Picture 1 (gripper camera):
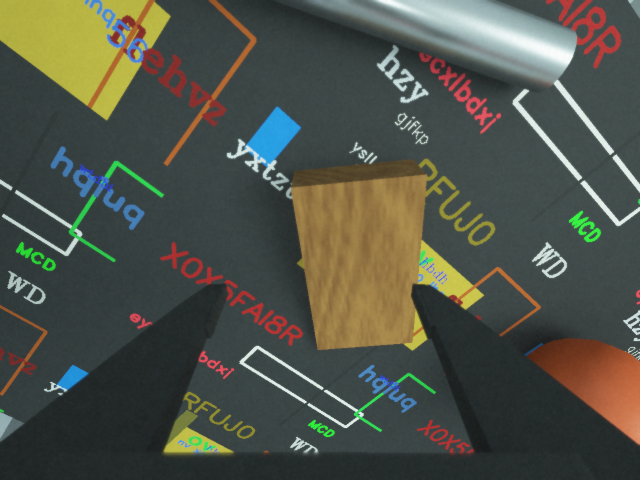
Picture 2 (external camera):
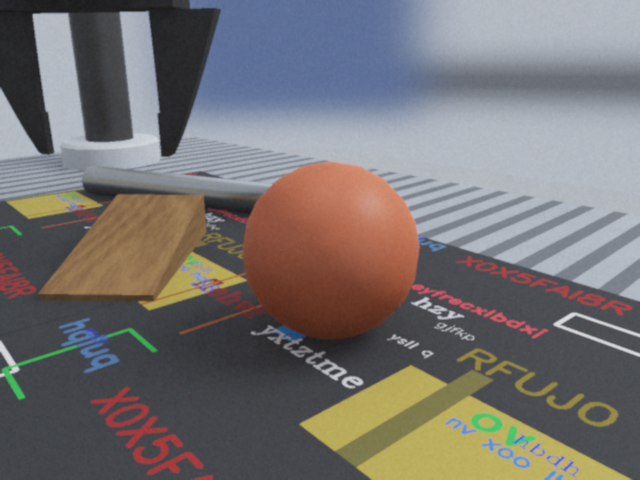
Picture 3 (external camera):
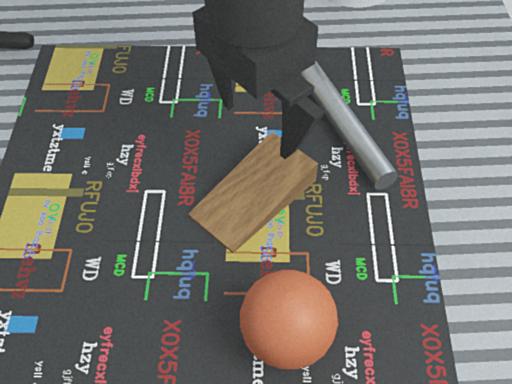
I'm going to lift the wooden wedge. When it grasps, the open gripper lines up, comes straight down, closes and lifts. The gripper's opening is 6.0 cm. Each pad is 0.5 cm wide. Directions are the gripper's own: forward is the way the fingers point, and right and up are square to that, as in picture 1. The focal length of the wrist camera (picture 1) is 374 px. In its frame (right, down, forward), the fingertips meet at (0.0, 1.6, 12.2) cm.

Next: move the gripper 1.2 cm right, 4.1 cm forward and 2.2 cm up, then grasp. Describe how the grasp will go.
It's held firmly, and lifts cleanly.
